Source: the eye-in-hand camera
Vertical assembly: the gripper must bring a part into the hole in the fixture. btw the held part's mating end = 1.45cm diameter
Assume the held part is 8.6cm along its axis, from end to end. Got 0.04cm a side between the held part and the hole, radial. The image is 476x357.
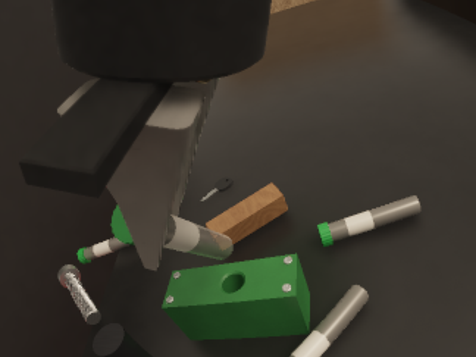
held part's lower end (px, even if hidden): (222, 247)
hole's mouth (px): (232, 281)
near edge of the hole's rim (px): (236, 289)
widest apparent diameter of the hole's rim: 24 px
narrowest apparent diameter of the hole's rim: 17 px
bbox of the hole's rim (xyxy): [221, 272, 243, 291]
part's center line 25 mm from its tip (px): (202, 241)
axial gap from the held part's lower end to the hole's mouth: 30.0 mm
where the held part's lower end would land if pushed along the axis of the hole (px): (239, 278)

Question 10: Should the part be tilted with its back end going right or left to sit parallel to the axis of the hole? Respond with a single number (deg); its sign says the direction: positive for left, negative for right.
-17.5

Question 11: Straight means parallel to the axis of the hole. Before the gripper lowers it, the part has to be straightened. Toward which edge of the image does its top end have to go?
Right

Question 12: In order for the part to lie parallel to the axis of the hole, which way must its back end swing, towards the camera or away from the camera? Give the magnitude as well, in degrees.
29.7° away
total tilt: 34.1°
